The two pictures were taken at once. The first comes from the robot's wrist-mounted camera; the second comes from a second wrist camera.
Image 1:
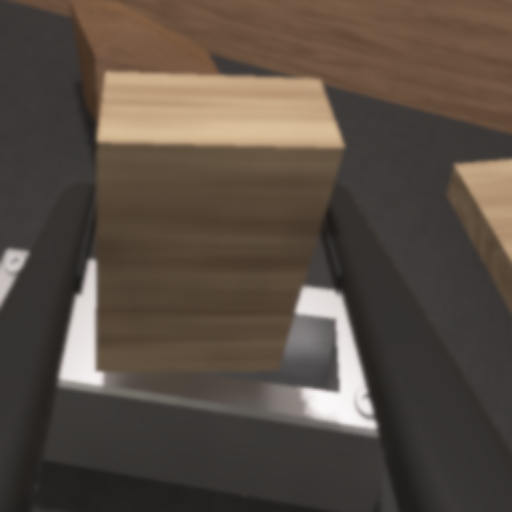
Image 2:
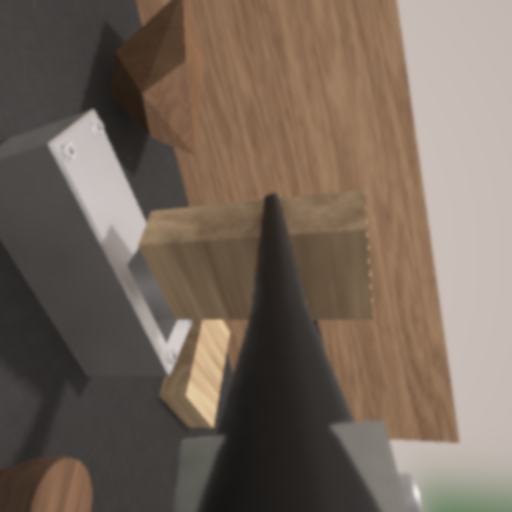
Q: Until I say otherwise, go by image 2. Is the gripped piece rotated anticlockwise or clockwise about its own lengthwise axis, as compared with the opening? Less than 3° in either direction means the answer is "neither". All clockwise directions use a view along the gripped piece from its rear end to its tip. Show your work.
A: Across its tip, its midline runs from (158, 285) to (169, 251)
Matched to the opening, that would run from (156, 281) to (170, 254)
So it's rolled about 11° anticlockwise
Answer: anticlockwise

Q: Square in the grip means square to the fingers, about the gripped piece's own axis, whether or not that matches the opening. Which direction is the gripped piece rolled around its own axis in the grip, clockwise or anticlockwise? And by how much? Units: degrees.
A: 3° anticlockwise

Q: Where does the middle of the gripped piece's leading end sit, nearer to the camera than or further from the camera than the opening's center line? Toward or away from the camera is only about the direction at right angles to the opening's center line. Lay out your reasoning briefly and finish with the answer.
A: Image 2: tip at (164, 267), opening at (155, 292)
Image 1: tip at (186, 331), opening at (254, 342)
Let g be the gap along the axis, d the offset away from image 2's camera, and s the offset downward in image 2
s ≈ -9.3 mm
In image 2 it looks 4.2 mm out along the axis: 0.87 g + 0.5 d + 0.01 s = 4.2
In image 1 it looks -16.0 mm across the axis (right is positive): 0.57 d + 0.82 s = -16.0
Solving: g = 13.4 mm, d = -14.7 mm
Answer: nearer

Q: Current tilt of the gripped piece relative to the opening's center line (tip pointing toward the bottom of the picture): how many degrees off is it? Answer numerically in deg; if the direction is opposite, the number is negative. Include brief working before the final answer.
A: Tip at (164, 267)
50 mm back along its center line: (303, 261)
If it were straight, that would be at (299, 249)
The difference has a component of 11.8 px toward the bottom of the picture
At about 3.08 px/mm, that's 11.8 / 3.08 = 3.8 mm
Its rear end leans asin(3.8 / 50) = 4° that way, so its tip points toward the top of the picture
Answer: -4

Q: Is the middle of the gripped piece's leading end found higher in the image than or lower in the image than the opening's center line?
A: higher

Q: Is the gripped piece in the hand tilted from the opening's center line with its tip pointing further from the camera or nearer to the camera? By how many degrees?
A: 5° nearer
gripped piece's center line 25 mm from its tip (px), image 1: (195, 265)
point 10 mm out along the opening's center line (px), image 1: (255, 319)
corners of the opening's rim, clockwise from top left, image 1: (179, 297), (336, 318), (341, 394), (167, 368)
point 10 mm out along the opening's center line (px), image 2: (176, 290)
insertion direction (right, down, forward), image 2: [-0.87, 0.13, 0.48]
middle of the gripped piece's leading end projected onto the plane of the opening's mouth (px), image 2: (133, 271)
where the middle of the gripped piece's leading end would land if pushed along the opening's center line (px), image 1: (187, 362)

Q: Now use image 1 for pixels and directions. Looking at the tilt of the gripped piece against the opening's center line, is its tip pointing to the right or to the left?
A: left

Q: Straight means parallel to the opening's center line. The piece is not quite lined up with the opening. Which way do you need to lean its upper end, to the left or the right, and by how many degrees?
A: To the left, 7°
